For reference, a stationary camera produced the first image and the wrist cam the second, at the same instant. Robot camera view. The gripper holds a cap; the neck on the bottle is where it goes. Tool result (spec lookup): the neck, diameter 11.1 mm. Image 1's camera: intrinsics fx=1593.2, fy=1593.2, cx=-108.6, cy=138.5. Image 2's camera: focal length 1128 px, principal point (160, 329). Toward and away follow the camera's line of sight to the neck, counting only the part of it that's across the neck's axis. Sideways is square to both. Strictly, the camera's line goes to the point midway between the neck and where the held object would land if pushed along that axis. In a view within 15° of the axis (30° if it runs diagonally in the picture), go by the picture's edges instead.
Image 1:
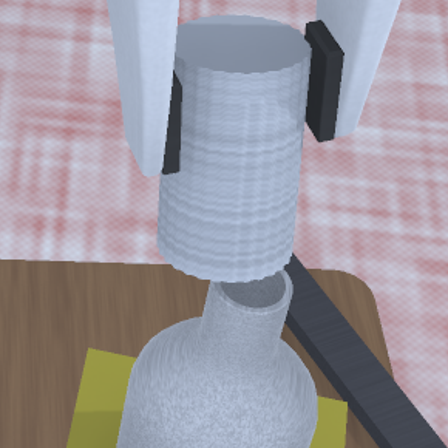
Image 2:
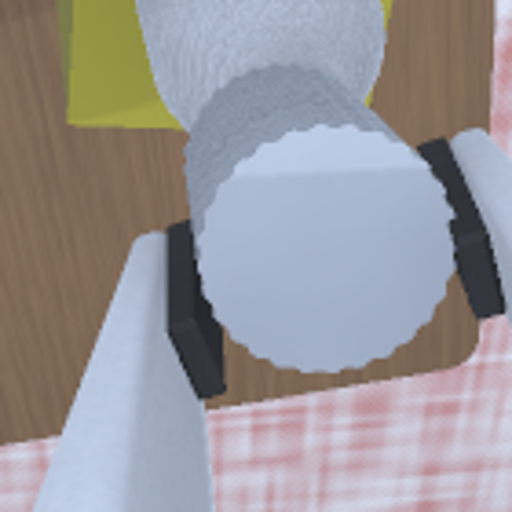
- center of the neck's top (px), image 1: (252, 282)
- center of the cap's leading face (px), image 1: (223, 246)
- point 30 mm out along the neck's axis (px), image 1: (293, 125)
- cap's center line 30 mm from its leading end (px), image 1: (238, 47)
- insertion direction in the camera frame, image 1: [-0.01, 0.72, 0.70]
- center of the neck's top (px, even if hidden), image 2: (315, 149)
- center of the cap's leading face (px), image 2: (279, 159)
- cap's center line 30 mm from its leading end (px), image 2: (326, 251)
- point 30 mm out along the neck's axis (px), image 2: (398, 326)
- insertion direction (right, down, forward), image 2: [-0.11, -0.59, 0.80]
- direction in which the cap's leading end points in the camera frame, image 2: [-0.01, -0.36, 0.93]
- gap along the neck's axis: 0.0047 m
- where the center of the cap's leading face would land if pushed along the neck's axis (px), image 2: (270, 137)
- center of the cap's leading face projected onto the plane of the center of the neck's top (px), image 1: (218, 269)
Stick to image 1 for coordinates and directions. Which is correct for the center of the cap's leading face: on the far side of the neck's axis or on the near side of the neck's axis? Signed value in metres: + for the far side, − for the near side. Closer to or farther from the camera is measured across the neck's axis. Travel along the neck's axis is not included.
0.0009
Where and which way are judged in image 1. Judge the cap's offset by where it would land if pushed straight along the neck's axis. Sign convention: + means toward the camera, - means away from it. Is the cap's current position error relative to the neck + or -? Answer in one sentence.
The error is -.
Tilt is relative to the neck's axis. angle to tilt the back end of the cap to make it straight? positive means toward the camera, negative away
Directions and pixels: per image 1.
+15°
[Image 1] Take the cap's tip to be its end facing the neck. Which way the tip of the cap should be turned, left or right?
It should be turned to the left.
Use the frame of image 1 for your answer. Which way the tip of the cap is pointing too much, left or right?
It points too much to the right.
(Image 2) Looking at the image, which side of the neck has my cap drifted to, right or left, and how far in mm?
Left, 3.5 mm
